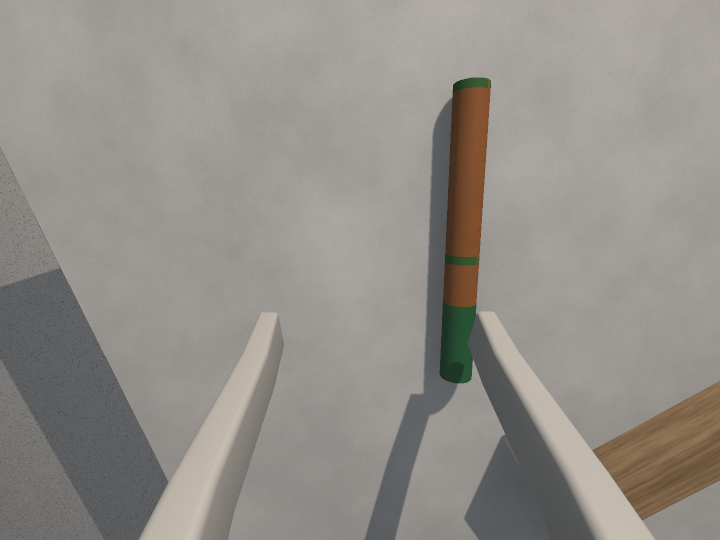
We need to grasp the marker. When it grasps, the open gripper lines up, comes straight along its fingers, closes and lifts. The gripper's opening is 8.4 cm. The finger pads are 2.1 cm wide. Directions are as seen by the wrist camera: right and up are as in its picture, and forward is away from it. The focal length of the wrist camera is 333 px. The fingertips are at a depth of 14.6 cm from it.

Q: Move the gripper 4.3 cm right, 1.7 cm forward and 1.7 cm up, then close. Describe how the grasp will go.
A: It's held firmly, and lifts cleanly.

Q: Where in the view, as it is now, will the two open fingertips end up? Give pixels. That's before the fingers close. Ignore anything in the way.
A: [377, 288] and [547, 287]

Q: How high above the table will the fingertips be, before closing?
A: 1.0 cm

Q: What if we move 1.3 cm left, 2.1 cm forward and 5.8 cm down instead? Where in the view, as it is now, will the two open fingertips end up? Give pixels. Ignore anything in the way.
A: [265, 439] and [432, 437]

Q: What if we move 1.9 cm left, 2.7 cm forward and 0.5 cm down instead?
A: [258, 330] and [419, 329]

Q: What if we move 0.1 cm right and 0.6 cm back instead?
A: [279, 333] and [478, 332]

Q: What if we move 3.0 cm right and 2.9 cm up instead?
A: [348, 263] and [538, 263]

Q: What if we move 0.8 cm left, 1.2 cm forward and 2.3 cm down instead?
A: [270, 374] and [446, 372]

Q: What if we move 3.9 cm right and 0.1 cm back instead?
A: [370, 330] and [561, 329]
